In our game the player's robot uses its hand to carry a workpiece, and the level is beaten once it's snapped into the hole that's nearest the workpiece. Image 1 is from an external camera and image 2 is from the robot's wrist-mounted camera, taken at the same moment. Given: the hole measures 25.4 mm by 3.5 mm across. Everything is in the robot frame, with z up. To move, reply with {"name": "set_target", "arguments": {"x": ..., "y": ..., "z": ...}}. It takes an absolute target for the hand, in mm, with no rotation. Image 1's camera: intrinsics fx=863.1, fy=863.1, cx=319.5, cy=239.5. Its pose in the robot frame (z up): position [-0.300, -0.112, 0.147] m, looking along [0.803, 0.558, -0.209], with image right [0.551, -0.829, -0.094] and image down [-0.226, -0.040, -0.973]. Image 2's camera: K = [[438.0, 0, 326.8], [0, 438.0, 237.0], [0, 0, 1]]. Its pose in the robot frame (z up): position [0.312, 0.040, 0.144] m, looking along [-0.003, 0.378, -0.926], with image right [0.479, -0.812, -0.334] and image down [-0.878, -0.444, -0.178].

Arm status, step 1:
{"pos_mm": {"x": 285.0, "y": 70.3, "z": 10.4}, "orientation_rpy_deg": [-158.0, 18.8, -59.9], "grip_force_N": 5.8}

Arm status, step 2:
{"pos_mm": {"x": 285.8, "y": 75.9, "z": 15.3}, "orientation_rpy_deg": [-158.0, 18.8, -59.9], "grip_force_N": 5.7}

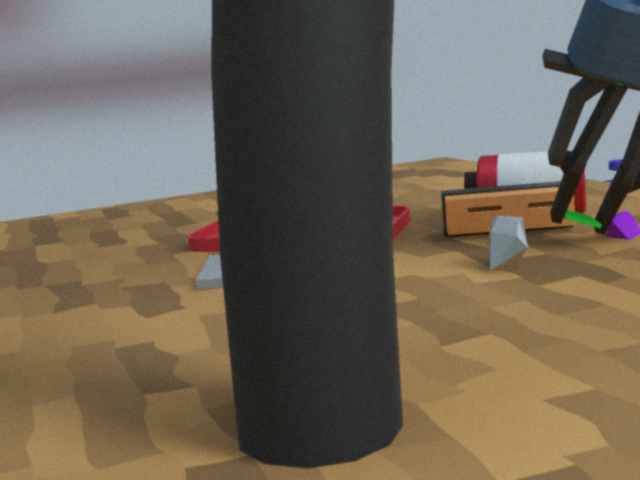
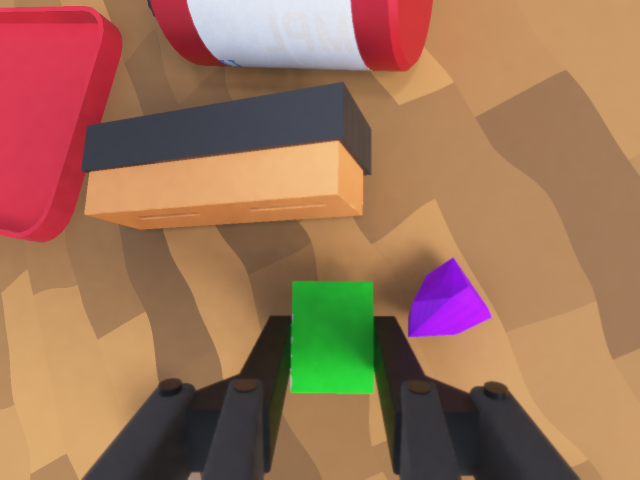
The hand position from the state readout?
{"x": 285.8, "y": 75.9, "z": 15.3}
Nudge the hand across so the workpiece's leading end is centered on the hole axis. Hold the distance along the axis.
{"name": "set_target", "arguments": {"x": 278.3, "y": 89.2, "z": 18.5}}
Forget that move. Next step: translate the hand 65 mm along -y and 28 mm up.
{"name": "set_target", "arguments": {"x": 285.8, "y": 10.9, "z": 43.3}}
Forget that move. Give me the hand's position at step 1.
{"x": 285.0, "y": 70.3, "z": 10.4}
